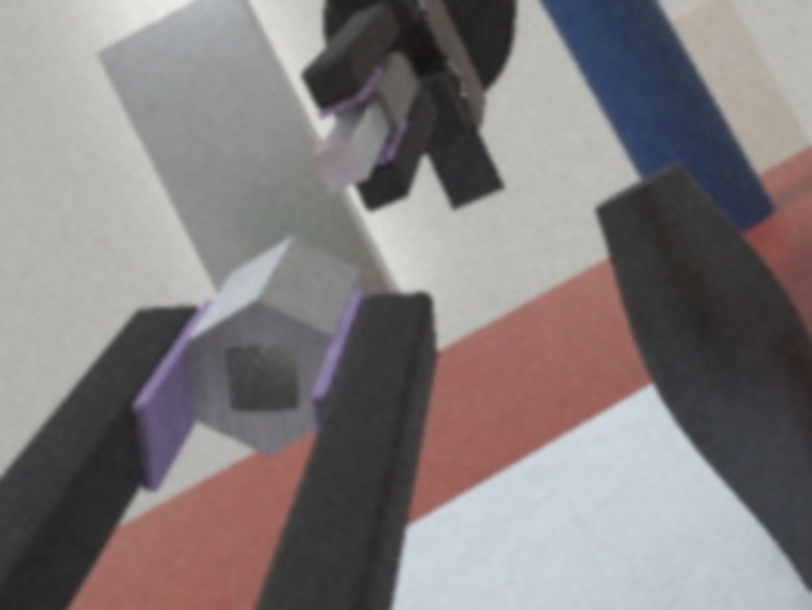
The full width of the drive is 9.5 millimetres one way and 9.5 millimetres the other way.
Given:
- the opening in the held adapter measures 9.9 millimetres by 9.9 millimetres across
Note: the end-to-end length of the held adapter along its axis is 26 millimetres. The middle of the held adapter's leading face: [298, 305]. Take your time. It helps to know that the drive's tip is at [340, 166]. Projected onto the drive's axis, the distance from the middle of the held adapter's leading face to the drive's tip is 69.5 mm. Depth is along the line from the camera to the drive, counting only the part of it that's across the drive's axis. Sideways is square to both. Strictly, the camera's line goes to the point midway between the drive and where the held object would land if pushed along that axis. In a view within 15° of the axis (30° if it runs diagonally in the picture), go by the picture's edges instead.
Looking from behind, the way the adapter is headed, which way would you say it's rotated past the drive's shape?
Clockwise.

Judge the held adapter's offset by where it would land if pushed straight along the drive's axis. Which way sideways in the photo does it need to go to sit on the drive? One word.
left

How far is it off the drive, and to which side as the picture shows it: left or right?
5.0 mm to the right

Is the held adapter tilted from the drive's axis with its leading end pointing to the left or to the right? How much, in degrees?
0 degrees

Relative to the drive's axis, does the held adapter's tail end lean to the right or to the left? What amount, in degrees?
0 degrees

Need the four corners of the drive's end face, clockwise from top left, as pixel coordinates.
[311, 156], [350, 139], [369, 177], [330, 194]

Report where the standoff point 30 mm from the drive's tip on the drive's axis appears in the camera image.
[315, 210]

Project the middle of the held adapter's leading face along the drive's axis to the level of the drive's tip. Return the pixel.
[360, 179]

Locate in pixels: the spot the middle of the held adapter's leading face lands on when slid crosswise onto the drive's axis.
[271, 288]

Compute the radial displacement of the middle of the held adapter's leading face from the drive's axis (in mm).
5.1 mm
